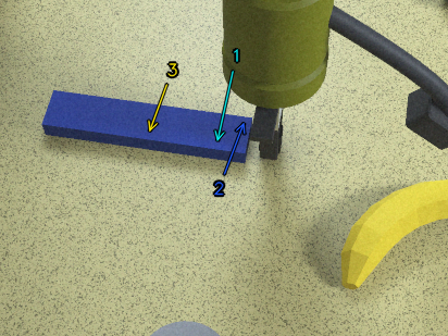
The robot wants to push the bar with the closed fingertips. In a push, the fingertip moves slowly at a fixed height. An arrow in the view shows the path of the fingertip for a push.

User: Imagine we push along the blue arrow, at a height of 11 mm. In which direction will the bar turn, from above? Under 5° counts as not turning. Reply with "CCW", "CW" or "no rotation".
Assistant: CCW
